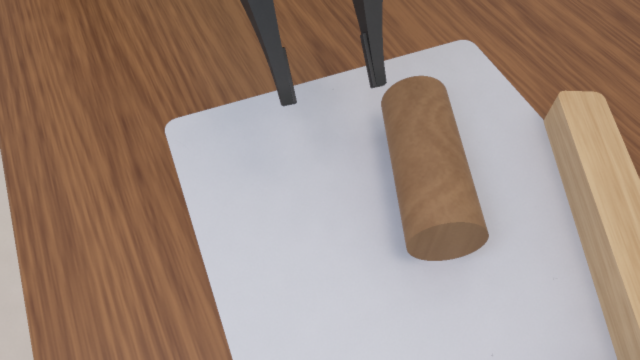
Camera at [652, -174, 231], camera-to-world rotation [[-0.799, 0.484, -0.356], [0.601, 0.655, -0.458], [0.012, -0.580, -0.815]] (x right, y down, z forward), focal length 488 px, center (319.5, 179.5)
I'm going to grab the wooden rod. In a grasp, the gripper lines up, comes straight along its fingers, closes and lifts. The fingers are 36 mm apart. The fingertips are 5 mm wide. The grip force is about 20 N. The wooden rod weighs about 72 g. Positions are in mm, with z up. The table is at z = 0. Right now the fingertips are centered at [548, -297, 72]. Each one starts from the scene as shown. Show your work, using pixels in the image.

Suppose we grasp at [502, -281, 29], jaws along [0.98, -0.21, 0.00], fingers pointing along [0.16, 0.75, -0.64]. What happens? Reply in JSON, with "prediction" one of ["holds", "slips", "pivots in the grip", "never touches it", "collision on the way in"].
Open fingertips: [388, 144] and [444, 124]
Their height above the table: 29 mm
Way in: a finger hits the wooden rod at [433, 92].
Answer: {"prediction": "collision on the way in"}

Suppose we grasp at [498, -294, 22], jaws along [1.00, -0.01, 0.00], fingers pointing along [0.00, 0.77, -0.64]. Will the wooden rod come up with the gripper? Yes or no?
Open fingertips: [381, 138] and [427, 110]
Their height above the table: 22 mm
Way in: a finger hits the wooden rod at [416, 81].
Answer: No
